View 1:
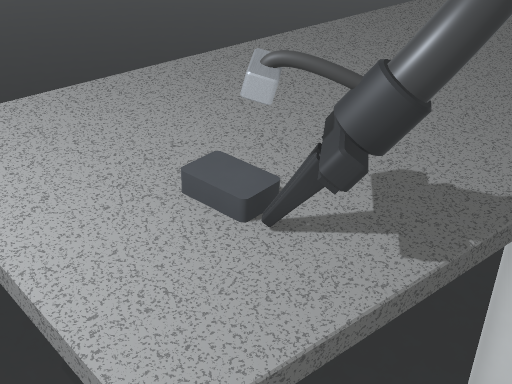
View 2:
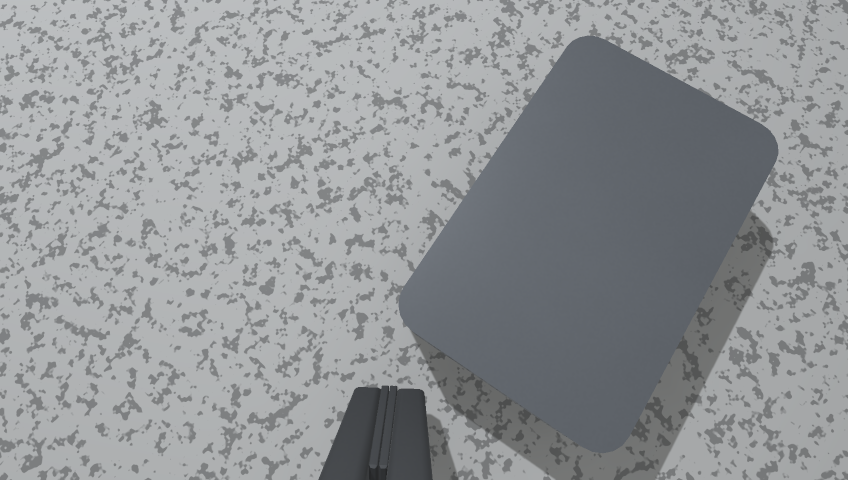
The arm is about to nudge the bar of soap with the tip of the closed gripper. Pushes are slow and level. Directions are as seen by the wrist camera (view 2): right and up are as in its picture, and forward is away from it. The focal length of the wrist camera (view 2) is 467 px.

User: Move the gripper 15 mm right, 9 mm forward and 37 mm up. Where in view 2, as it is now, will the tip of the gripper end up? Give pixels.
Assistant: (445, 253)

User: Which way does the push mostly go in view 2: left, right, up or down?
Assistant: up

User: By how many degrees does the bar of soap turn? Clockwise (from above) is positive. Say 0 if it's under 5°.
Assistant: 18

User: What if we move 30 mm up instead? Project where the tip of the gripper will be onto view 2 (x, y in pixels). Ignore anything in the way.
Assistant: (389, 282)

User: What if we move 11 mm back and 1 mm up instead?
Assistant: (386, 413)

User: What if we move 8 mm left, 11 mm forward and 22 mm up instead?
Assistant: (363, 308)

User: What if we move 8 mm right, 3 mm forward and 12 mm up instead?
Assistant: (421, 353)
